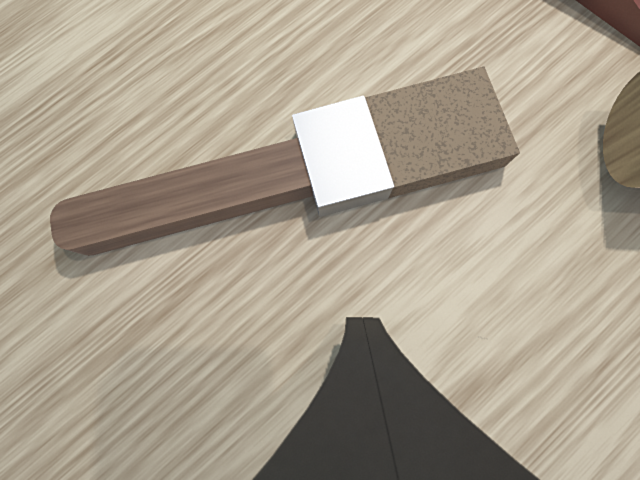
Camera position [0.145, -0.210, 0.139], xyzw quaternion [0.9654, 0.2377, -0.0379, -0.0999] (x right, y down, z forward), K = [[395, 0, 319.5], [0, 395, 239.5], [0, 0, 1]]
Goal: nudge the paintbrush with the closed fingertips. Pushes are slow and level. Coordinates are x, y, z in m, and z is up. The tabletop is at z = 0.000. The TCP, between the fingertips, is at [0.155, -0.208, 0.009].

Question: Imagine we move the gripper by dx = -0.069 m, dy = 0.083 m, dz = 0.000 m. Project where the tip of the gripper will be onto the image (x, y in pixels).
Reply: [295, 45]

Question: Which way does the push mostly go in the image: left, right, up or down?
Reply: up

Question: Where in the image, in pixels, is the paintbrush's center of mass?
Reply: [310, 166]

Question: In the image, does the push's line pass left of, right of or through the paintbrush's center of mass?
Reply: Right of it

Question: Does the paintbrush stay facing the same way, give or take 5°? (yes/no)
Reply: no
